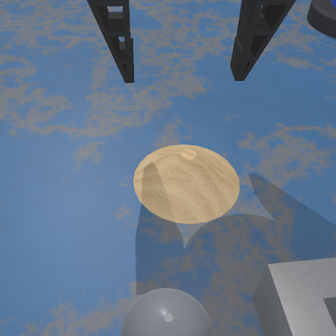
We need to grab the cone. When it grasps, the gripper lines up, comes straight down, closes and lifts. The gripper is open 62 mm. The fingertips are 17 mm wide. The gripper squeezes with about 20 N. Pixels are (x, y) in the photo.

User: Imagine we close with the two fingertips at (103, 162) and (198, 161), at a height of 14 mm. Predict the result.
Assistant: A finger hits the cone on the way in.
